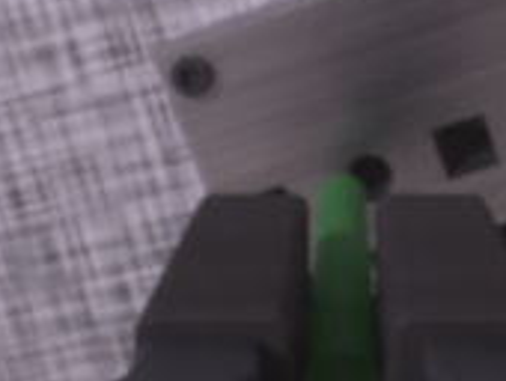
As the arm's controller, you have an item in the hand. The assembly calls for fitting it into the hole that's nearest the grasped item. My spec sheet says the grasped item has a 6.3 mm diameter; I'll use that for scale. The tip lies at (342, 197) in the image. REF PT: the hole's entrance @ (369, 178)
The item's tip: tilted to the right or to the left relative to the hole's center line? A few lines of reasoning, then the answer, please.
Tip at (342, 197)
30 mm back along its center line: (342, 305)
If it were straight, that would be at (313, 305)
The difference has a component of 28.4 px to the right
At about 10.49 px/mm, that's 28.4 / 10.49 = 2.7 mm
Its tail end leans asin(2.7 / 30) = 5° that way, so its tip points to the left
=> Left

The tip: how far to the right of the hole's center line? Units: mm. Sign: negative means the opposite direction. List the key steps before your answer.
Tip at (342, 197), hole at (369, 178)
Gap along the axis ≈ 6.7 mm
Pushed straight in, it lands at (346, 180)
Its miss has a component of 21.8 px to the left
Scale that way ≈ 7.04 px/mm
Offset = 21.8 / 7.04 = 3.1 mm
=> -3.1

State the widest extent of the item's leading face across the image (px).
47

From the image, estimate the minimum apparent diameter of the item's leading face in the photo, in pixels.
44

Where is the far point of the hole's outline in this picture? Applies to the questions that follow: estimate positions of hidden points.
(364, 201)

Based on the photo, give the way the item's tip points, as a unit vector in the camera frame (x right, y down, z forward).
[0.00, -0.16, 0.99]

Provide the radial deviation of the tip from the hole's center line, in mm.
3.3

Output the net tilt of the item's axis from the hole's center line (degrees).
5
